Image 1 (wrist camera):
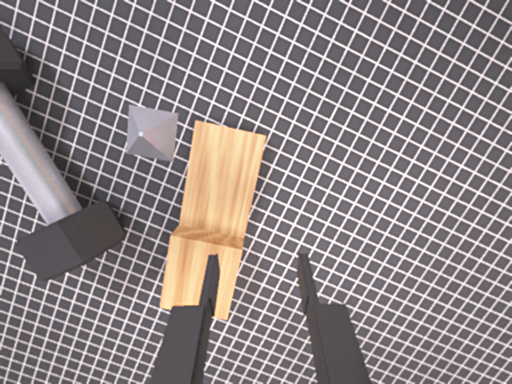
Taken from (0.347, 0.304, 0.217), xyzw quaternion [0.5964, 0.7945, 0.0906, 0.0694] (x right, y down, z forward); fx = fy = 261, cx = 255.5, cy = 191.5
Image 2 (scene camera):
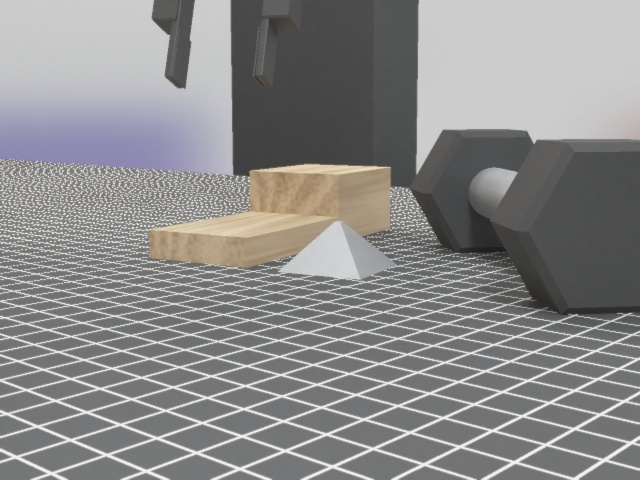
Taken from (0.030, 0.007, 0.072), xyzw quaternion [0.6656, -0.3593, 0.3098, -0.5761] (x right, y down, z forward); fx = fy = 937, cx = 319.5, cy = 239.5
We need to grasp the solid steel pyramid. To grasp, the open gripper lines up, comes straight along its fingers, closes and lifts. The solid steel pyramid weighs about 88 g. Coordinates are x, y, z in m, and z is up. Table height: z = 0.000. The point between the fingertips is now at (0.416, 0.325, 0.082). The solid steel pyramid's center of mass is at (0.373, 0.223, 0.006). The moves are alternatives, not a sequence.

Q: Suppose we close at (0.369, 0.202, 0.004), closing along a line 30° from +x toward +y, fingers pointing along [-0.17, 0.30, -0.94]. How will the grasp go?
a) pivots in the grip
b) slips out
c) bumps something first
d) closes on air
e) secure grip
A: c

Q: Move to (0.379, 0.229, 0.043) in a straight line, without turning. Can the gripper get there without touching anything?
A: Yes.

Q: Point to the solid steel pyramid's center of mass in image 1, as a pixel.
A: (149, 133)

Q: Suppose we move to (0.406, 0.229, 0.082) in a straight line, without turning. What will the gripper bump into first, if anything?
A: Nothing

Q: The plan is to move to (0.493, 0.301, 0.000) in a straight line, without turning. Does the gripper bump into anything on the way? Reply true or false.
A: true
